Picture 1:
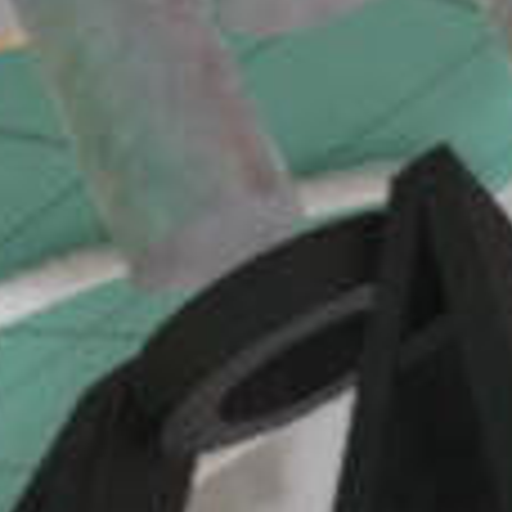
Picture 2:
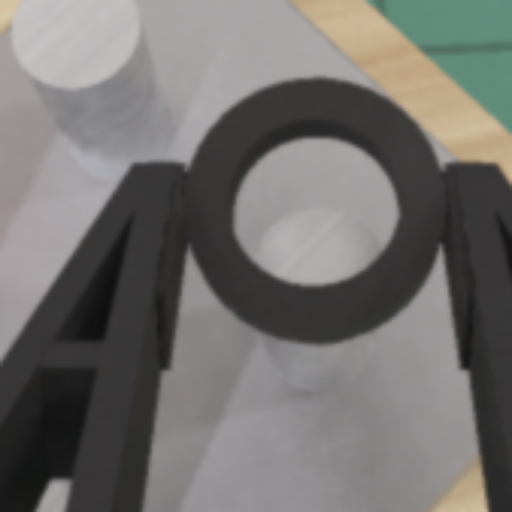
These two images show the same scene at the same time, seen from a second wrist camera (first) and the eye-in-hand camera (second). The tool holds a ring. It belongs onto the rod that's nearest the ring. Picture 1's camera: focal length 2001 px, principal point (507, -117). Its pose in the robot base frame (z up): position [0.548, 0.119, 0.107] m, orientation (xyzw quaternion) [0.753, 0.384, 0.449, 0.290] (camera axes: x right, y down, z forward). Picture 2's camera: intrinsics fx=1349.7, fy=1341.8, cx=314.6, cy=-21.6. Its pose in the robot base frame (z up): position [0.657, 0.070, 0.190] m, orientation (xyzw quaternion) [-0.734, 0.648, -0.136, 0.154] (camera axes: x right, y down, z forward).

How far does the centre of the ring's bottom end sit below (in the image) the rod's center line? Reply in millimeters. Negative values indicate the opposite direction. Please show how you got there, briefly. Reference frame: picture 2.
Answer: Leading end at (316, 215), rod at (319, 275)
Gap along the axis ≈ 4.5 mm
Pushed straight on, it lands at (316, 226)
Its miss has a component of 49.0 px up in the image
Scale that way ≈ 9.87 px/mm
Offset = 49.0 / 9.87 = 5.0 mm
Answer: -5.0
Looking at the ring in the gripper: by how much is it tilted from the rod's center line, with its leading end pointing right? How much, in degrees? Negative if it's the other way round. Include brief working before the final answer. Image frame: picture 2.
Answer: Leading end at (316, 215)
10 mm back along its center line: (312, 186)
If it were straight, that would be at (316, 189)
The difference has a component of 4.1 px left
At about 10.94 px/mm, that's 4.1 / 10.94 = 0.4 mm
Its rear end leans asin(0.4 / 10) = 2° that way, so its leading end points right
Answer: +2
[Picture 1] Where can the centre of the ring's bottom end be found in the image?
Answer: (280, 300)
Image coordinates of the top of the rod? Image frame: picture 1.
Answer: (219, 246)
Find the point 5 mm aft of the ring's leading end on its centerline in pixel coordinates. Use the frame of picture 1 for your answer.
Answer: (311, 357)
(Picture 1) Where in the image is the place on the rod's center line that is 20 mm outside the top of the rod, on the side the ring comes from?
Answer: (331, 491)
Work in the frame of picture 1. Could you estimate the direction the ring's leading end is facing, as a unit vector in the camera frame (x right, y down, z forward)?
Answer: [-0.50, -0.77, 0.41]
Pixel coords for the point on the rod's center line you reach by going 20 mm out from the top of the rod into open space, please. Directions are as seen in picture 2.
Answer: (320, 229)
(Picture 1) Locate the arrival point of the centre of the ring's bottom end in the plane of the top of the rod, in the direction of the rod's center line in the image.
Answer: (257, 249)
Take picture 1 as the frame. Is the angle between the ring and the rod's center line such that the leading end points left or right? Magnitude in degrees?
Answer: 3° left
